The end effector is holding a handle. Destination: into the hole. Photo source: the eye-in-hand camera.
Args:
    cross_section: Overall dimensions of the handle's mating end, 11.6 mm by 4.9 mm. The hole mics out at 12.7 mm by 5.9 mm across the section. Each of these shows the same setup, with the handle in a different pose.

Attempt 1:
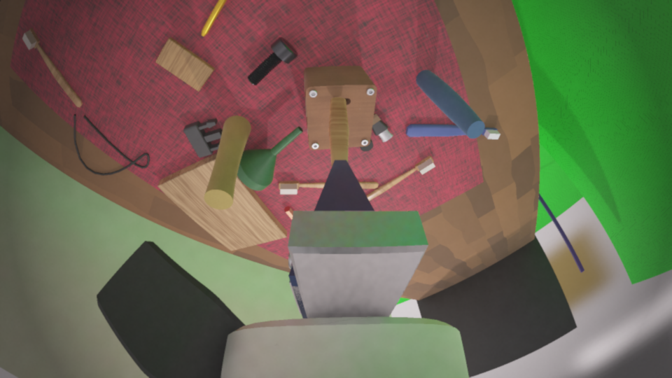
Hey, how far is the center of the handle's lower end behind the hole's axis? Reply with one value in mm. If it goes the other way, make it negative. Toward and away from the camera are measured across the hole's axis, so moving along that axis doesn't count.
-5
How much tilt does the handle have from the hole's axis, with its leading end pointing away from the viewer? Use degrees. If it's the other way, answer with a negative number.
9.1
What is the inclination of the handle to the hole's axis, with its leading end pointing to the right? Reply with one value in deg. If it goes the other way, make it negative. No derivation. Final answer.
5.8
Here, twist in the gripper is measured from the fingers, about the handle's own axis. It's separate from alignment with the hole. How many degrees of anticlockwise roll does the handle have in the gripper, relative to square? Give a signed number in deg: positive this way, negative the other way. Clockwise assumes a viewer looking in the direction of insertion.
0.0
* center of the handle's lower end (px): (338, 99)
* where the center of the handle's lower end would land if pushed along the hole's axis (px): (337, 98)
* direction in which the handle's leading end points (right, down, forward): [-0.01, -0.66, 0.75]
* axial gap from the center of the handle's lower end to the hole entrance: 2 mm

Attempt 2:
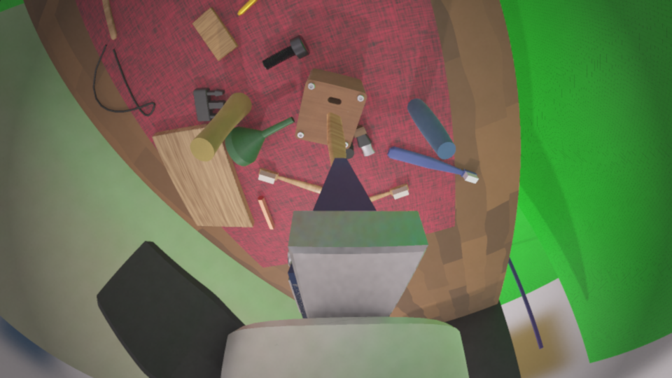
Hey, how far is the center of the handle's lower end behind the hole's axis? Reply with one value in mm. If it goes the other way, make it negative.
2
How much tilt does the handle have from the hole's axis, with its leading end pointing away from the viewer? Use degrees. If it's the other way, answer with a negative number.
6.4
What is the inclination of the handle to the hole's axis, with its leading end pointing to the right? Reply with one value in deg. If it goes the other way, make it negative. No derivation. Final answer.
-1.9
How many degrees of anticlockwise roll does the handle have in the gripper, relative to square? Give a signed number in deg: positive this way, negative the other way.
-24.4
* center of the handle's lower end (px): (333, 115)
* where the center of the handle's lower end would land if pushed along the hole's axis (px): (334, 103)
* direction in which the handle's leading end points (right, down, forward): [-0.05, -0.58, 0.82]
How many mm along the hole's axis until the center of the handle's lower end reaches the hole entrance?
Hard to tell at this size: roughly 22 to 45 mm. A closer look would help.

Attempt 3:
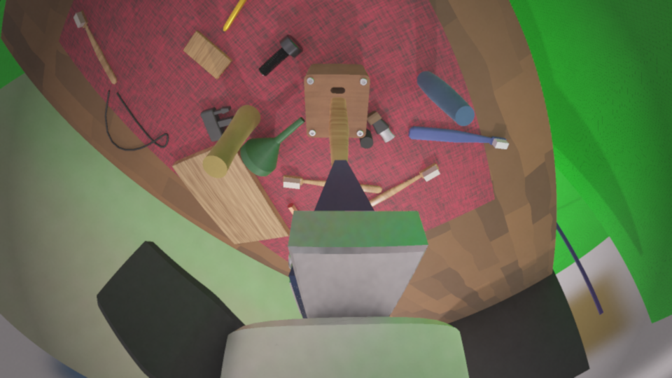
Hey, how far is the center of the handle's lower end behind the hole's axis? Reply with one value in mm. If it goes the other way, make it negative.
0
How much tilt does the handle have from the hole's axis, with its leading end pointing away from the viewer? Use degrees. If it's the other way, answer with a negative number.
0.0
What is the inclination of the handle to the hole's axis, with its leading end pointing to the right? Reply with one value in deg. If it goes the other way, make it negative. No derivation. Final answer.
0.0
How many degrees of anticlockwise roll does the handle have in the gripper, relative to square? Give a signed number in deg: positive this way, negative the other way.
0.0
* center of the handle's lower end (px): (338, 99)
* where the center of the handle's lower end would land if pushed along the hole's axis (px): (337, 90)
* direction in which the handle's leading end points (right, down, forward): [-0.01, -0.66, 0.75]
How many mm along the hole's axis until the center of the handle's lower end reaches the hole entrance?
Hard to tell at this size: roughly 17 to 39 mm. A closer look would help.

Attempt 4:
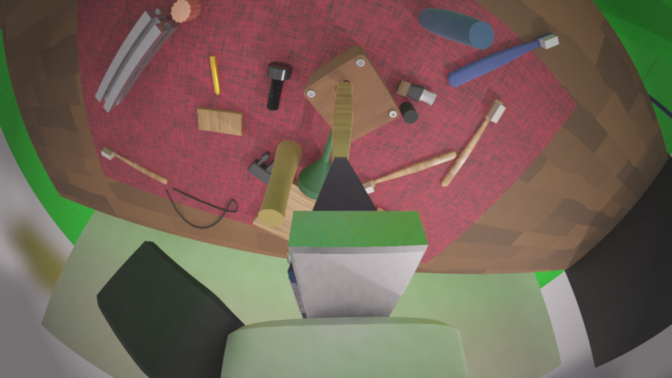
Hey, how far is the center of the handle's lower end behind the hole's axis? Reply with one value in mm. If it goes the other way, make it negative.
-3
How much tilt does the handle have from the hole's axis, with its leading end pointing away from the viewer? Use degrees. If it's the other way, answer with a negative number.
-3.9
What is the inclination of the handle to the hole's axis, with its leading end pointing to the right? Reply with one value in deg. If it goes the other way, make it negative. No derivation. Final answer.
2.0
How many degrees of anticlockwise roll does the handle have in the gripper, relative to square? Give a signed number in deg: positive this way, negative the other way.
-0.2
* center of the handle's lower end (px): (344, 83)
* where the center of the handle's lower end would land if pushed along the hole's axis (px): (344, 82)
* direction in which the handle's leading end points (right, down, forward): [0.04, -0.74, 0.67]
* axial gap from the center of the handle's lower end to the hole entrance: 2 mm

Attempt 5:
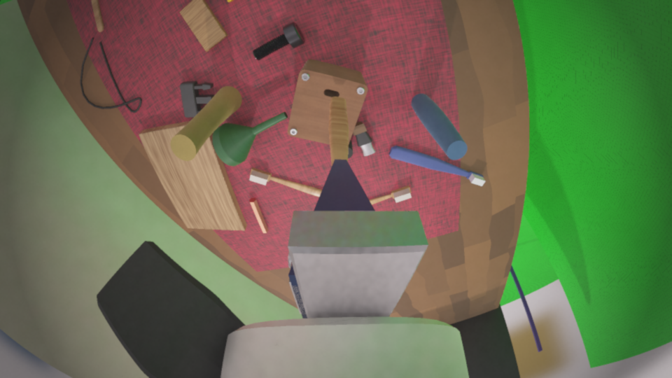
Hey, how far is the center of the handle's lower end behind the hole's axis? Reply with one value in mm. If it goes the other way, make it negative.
2
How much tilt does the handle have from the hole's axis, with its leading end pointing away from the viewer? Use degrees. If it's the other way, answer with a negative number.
-0.2
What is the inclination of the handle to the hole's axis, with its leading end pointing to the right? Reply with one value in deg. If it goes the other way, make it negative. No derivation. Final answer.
0.0
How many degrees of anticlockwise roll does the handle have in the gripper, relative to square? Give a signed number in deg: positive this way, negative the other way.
-6.4
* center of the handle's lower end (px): (338, 98)
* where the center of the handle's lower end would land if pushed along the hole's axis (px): (338, 95)
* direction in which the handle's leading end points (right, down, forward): [-0.01, -0.67, 0.75]
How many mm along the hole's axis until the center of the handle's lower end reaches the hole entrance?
Hard to tell at this size: roughly 2 to 23 mm. A closer look would help.

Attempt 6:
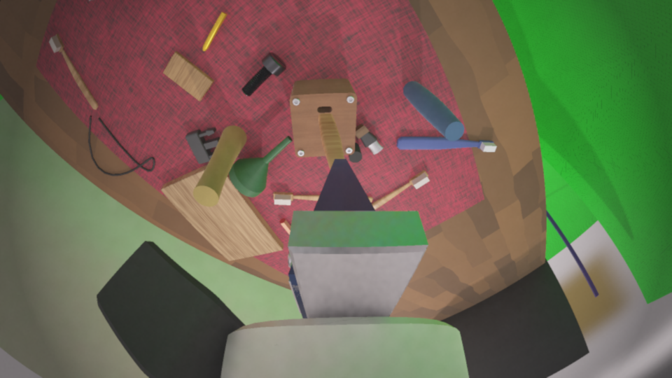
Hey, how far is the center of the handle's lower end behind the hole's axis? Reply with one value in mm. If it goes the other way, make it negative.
0
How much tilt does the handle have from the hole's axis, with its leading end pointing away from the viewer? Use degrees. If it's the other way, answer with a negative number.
6.2
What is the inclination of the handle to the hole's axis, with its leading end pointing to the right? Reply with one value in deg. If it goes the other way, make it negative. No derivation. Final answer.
-2.1
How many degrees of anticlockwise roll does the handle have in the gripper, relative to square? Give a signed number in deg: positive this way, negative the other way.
-0.1
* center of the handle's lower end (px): (325, 115)
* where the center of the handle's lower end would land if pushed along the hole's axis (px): (324, 109)
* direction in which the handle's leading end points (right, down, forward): [-0.12, -0.57, 0.81]
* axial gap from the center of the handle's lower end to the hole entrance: 12 mm

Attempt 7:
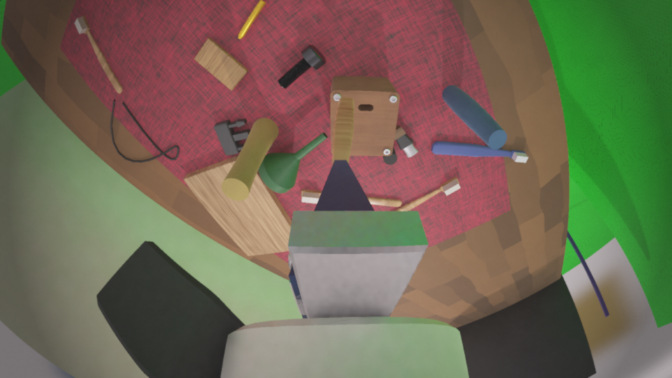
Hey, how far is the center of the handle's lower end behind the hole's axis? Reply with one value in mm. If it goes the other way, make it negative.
-11
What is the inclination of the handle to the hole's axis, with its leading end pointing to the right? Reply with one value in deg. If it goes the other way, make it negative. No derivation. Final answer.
3.2
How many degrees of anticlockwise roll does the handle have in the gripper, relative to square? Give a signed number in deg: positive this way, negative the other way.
0.0
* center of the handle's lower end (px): (346, 99)
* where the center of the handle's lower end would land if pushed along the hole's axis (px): (346, 97)
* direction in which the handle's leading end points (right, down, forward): [0.06, -0.66, 0.75]
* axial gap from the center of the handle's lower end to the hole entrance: 4 mm

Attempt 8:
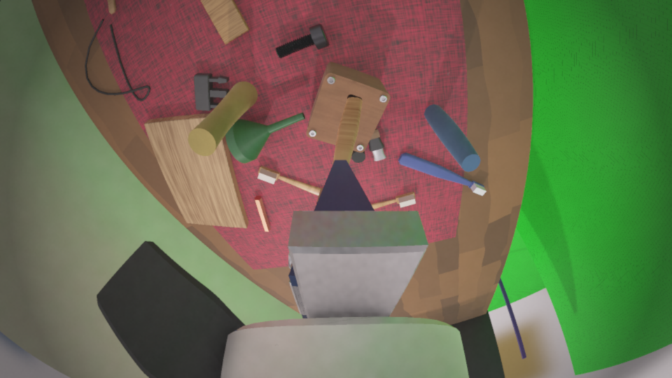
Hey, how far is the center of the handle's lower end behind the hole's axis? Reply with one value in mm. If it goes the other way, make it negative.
-3
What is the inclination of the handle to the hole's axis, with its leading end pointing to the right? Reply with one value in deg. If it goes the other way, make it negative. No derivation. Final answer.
7.9
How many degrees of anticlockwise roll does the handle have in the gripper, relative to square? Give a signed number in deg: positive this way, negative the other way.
0.0
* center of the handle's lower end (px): (354, 99)
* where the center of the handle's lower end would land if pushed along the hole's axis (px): (354, 95)
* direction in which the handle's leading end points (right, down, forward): [0.13, -0.66, 0.74]
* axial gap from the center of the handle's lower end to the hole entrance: 9 mm
